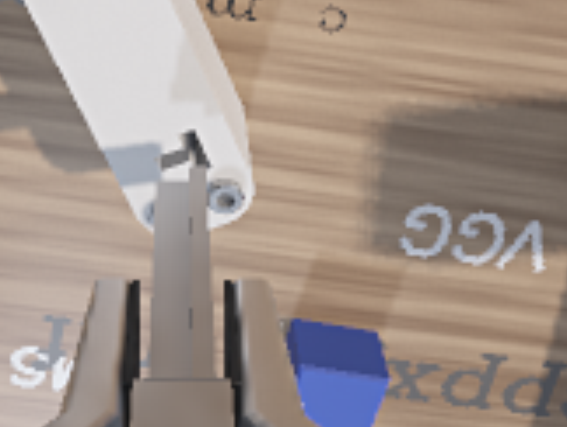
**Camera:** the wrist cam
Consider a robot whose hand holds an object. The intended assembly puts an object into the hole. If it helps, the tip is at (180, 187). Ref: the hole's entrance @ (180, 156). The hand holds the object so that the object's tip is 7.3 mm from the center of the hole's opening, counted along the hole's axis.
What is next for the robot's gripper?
Roll the object 22° counterclockwise, as seen from its tail end. Then guide it straight in.
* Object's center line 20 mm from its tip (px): (181, 288)
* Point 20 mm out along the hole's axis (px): (180, 247)
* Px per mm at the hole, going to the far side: 5.4
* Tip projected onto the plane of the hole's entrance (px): (180, 157)
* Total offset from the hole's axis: 0 mm
